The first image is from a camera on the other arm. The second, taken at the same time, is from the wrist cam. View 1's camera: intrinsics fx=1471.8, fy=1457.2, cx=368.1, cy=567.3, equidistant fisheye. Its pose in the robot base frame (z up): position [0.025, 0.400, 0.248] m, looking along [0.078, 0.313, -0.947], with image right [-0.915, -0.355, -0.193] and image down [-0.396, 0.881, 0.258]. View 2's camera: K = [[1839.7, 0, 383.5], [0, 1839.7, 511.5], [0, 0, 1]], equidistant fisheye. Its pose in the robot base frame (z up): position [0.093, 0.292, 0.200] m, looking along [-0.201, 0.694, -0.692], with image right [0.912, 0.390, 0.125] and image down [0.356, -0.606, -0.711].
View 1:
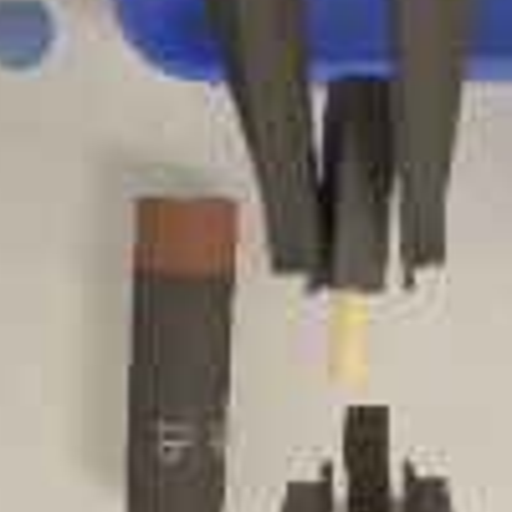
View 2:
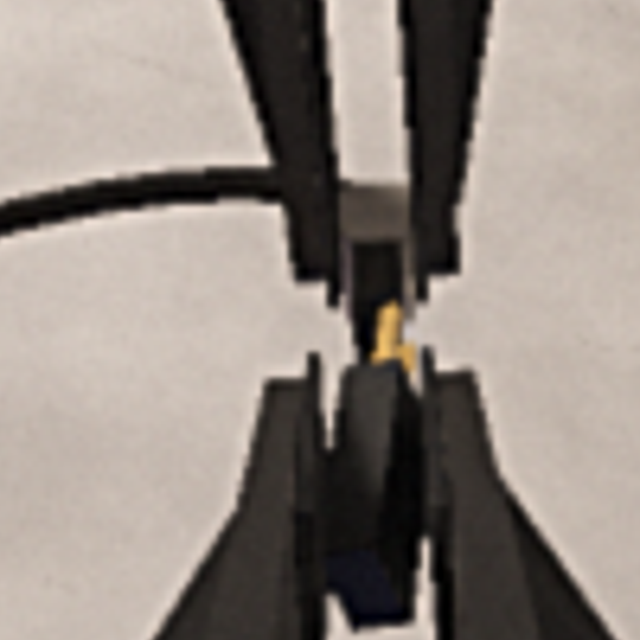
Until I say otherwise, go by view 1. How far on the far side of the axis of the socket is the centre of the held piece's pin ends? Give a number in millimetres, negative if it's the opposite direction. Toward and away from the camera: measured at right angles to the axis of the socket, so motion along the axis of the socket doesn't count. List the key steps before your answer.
View 1: tip at (341, 381), socket at (366, 416)
View 2: tip at (400, 329), socket at (377, 335)
Let g be the gap along the axis, d the offset away from view 1's camera, and s the offset to the right in view 1
s ≈ -2.8 mm
In view 1 it looks 4.2 mm out along the axis: 0.97 g + 0.26 d = 4.2
In view 2 it looks -0.7 mm out along the axis: 0.54 g + 0.84 d + 0.08 s = -0.7
Solving: g = 5.4 mm, d = -4.0 mm
Final answer: -4.0
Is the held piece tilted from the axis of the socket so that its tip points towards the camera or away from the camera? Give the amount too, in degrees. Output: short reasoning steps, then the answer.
If it were straight, the held piece would be seen about 76° from end-on
It's seen about 85° from end-on
Its rear end leans 85 - 76 = 9° away from the camera, so its tip points towards the camera
Final answer: Towards, 9 deg
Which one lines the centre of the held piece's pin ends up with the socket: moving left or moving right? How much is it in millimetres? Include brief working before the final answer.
Tip at (341, 381), socket at (366, 416)
Gap along the axis ≈ 5.5 mm
Pushed straight in, it lands at (342, 426)
Its miss has a component of 23.5 px left
Scale that way ≈ 8.45 px/mm
Offset = 23.5 / 8.45 = 2.8 mm
Final answer: Right, 2.8 mm
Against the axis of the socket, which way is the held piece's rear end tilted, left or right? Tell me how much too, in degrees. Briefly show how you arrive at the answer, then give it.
Tip at (341, 381)
30 mm back along its center line: (359, 126)
If it were straight, that would be at (330, 125)
The difference has a component of 28.5 px right
At about 8.86 px/mm, that's 28.5 / 8.86 = 3.2 mm
Its rear end leans asin(3.2 / 30) = 6° that way, so its tip points left
Final answer: Right, 6 deg
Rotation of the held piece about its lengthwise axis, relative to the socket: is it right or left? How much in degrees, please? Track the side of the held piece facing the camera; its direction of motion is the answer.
Hard to tell from this view: probably between 6 deg left and 23 deg right. A closer look or another angle would help.
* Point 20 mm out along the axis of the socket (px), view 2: (375, 445)
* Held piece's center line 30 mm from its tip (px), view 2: (369, 545)
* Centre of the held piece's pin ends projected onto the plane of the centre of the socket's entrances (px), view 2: (400, 301)
